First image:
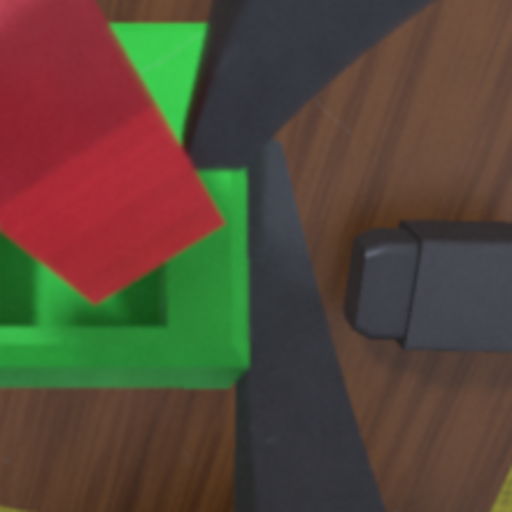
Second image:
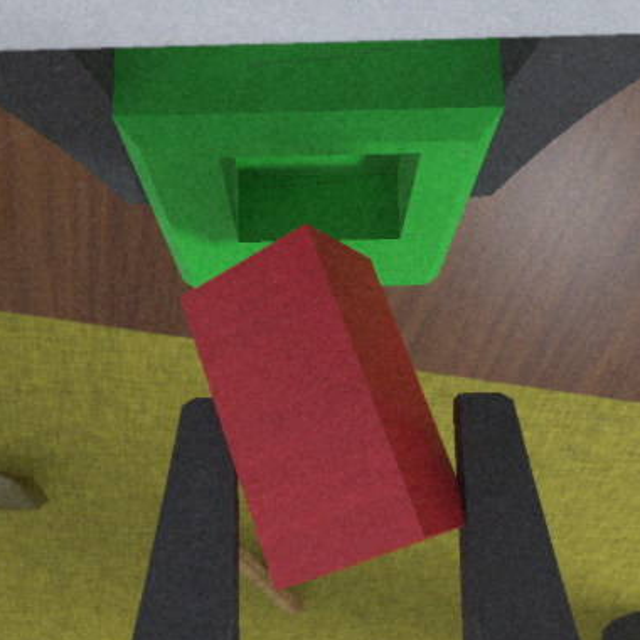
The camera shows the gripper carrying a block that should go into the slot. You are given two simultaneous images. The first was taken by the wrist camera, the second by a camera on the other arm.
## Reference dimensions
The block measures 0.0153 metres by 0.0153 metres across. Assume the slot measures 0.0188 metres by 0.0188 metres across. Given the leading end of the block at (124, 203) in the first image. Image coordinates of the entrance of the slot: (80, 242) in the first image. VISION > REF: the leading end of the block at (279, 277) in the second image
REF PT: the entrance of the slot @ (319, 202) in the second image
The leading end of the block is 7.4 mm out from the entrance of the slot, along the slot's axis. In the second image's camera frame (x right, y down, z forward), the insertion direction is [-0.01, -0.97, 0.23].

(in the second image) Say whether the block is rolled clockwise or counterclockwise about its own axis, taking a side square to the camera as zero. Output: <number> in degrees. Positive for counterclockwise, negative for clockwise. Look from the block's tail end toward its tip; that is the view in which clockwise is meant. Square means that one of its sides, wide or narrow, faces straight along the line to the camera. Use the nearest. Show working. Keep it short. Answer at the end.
Across its tip, its midline runs from (222, 309) to (341, 242)
Square to the camera, that would run from (210, 302) to (348, 251)
So it's rolled about 23° counterclockwise
So: 23

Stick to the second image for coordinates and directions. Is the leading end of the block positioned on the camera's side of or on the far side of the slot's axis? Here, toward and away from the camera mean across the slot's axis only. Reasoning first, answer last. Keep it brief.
The second image: tip at (279, 277), slot at (319, 202)
The first image: tip at (124, 203), slot at (80, 242)
Let g be the gap along the axis, d the offset away from the second image's camera, and s the offset to the right in the second image
s ≈ -4.3 mm
In the second image it looks 7.4 mm out along the axis: 0.89 g + 0.45 d + 0.01 s = 7.4
In the first image it looks 4.1 mm out along the axis: 0.29 g + 0.95 d - 0.05 s = 4.1
Solving: g = 7.4 mm, d = 1.8 mm
So: far side

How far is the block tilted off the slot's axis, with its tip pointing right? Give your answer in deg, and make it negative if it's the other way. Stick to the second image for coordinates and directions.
-18

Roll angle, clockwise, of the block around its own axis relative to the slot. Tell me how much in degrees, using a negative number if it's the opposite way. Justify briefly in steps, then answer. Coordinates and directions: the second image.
Across its tip, its midline runs from (222, 309) to (341, 242)
Matched to the slot, that would run from (209, 299) to (348, 254)
So it's rolled about 28° counterclockwise
So: -28

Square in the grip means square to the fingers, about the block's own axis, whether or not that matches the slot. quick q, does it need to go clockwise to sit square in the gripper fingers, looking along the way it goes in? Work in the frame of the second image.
yes

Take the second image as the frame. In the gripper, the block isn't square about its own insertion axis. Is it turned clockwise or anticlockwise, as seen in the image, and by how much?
anticlockwise, 28°
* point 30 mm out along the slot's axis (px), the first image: (87, 132)
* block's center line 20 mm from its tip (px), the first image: (64, 131)
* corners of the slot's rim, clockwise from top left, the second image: (219, 157), (421, 153), (400, 239), (238, 242)
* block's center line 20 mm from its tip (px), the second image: (343, 455)
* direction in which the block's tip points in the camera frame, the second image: [-0.32, -0.92, 0.23]
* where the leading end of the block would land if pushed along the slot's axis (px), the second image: (278, 211)
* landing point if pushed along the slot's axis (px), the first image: (120, 226)

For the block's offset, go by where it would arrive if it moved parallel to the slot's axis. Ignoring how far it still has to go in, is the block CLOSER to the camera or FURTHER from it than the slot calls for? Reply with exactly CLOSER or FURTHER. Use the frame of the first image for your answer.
FURTHER

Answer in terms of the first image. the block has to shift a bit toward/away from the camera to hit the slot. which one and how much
toward, 2.3 mm
